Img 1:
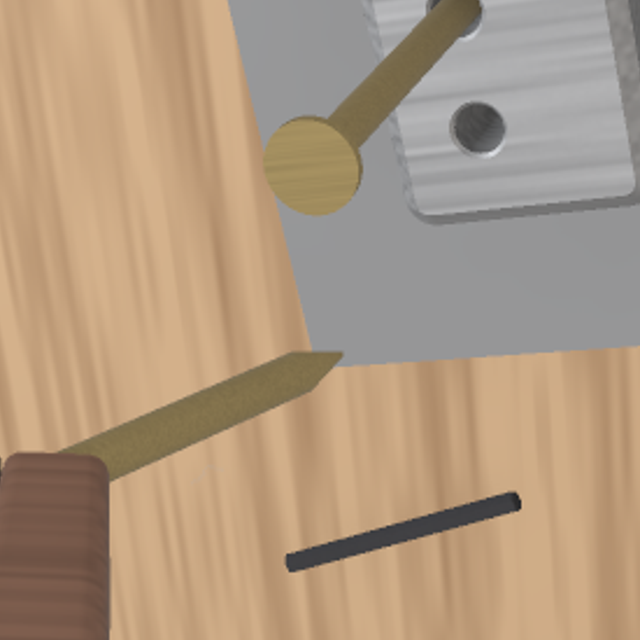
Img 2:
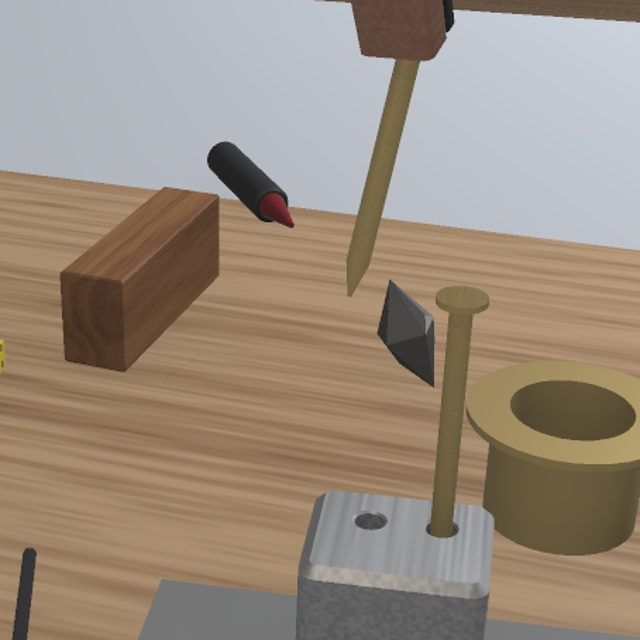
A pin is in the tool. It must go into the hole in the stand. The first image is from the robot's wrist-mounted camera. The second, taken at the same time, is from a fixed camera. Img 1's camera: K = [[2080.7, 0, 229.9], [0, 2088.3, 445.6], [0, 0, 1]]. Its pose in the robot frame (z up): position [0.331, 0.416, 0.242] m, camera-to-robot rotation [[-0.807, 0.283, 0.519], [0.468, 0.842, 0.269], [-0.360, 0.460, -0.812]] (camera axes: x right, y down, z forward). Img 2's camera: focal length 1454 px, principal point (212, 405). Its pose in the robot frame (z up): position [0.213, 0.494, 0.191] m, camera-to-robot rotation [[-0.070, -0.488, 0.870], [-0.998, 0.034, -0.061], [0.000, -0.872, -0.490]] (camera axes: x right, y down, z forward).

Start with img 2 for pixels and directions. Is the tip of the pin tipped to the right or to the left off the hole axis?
Left
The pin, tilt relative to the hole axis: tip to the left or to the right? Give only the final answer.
Left
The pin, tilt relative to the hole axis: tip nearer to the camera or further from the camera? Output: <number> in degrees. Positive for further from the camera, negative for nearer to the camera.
-18.1
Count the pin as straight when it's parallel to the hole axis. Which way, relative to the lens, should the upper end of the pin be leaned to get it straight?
Toward the lens
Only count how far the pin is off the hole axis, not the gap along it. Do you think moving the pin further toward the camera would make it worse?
No
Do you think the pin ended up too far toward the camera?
No
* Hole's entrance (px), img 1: (478, 130)
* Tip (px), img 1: (341, 354)
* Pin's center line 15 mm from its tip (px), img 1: (217, 408)
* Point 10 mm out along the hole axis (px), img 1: (449, 167)
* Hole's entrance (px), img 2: (369, 520)
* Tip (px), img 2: (349, 296)
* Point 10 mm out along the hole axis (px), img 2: (373, 466)
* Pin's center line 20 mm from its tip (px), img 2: (382, 164)
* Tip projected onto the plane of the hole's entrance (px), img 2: (338, 508)
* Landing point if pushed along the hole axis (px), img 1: (466, 185)
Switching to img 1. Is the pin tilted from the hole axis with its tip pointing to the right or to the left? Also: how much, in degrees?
20.5 degrees right
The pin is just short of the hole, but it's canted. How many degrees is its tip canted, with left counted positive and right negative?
-20.5°
